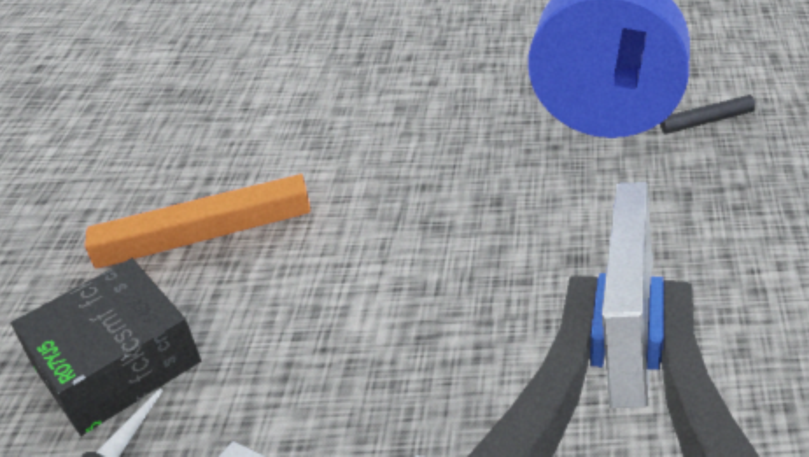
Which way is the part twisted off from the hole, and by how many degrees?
Counterclockwise, 14°
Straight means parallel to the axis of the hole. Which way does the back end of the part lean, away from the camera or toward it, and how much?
Toward the camera, 11 degrees.
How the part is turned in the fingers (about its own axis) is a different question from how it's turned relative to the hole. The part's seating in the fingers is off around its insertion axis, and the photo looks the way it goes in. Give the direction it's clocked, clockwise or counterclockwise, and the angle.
counterclockwise, 7°
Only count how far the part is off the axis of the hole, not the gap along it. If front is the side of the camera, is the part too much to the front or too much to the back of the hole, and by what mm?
Too much to the back, 2.6 mm.
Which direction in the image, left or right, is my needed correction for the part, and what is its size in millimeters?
Left, 5.9 mm
